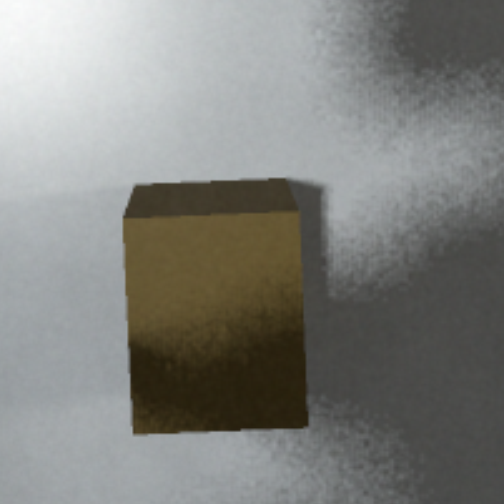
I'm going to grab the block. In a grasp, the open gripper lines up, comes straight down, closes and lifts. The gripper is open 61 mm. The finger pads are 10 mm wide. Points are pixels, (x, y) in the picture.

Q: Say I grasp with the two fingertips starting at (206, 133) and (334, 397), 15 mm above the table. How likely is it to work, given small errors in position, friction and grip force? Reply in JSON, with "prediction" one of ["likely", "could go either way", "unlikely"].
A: {"prediction": "could go either way"}
